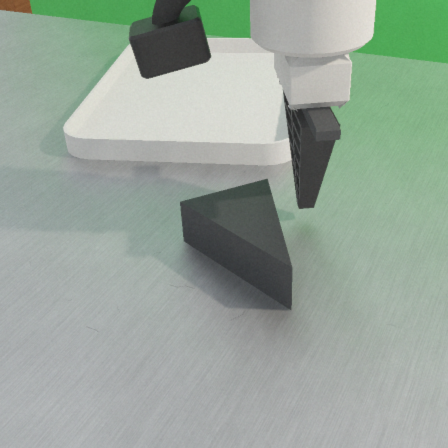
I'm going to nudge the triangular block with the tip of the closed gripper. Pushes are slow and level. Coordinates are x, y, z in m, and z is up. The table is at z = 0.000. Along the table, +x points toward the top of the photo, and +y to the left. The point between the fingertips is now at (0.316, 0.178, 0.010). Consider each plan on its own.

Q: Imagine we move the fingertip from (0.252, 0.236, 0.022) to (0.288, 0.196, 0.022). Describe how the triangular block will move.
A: It slides, and turns counterclockwise by about 50° (seen from above).

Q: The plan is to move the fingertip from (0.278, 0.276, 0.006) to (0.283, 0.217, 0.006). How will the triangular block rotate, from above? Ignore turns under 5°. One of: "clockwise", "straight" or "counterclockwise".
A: clockwise

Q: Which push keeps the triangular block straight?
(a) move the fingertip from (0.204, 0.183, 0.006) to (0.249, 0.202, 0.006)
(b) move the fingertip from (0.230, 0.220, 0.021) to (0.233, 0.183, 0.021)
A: (a)

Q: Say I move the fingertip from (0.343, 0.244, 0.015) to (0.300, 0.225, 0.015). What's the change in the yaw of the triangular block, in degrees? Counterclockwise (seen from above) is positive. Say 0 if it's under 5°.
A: 0

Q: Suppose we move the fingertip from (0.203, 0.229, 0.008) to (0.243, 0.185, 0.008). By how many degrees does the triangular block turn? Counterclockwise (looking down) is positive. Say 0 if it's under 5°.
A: 26

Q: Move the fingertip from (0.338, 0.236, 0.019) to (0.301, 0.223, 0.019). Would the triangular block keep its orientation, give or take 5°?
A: Yes.
